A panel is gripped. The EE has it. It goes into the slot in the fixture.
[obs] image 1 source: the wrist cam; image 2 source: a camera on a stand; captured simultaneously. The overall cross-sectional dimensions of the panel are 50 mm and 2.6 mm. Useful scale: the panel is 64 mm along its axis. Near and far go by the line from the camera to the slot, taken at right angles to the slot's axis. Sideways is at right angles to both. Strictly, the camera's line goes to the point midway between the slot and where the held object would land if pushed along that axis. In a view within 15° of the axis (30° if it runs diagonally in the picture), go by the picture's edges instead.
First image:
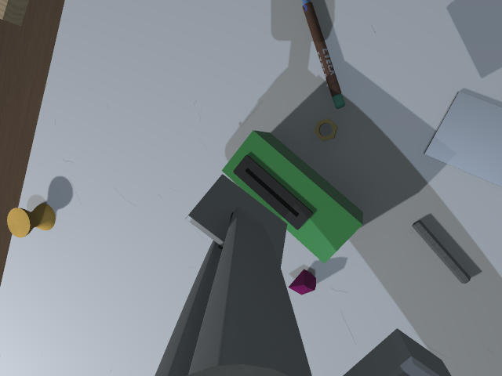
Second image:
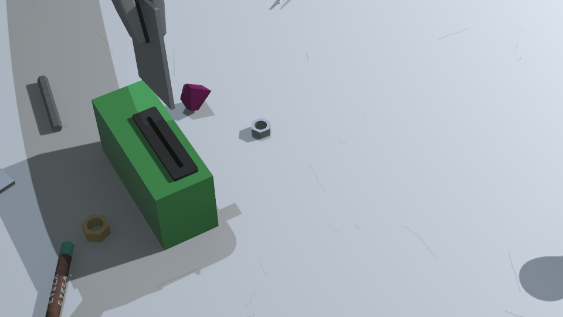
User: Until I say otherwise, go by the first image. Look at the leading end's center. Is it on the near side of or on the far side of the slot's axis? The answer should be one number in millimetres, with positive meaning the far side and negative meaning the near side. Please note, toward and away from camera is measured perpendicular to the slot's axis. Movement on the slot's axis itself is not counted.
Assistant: 0
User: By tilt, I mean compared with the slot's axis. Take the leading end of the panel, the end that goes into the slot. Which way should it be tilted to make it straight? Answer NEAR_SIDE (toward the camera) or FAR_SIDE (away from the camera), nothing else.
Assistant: NEAR_SIDE
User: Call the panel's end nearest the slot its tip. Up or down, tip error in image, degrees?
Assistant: Up 14°
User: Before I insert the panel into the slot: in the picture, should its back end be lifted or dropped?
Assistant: Lifted
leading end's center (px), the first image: [253, 200]
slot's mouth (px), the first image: [271, 192]
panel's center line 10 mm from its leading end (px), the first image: [251, 206]
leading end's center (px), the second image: [156, 92]
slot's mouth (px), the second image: [164, 141]
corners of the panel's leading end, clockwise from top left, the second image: [138, 76], [142, 75], [175, 108], [171, 110]
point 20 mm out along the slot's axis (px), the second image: [160, 119]
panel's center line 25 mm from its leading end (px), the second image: [150, 55]
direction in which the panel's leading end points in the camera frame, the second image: [0.08, 0.83, 0.55]
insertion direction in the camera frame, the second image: [0.02, 0.67, 0.74]
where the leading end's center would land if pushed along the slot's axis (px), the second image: [164, 141]
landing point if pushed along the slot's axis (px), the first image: [271, 191]
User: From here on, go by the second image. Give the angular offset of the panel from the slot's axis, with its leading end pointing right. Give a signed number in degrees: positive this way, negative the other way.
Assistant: +1
